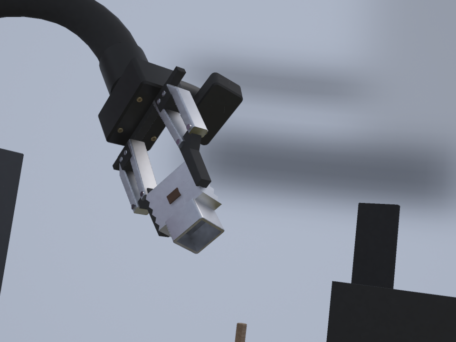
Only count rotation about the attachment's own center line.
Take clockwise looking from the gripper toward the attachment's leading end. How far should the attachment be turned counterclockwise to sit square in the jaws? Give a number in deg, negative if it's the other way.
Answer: -18

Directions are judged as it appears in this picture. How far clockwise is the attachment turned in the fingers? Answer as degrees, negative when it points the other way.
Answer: 18

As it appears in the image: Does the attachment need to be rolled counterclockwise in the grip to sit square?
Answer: Yes

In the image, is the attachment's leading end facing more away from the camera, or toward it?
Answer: Toward

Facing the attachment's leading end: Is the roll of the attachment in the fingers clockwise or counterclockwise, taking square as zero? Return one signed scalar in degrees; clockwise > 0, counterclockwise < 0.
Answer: 18
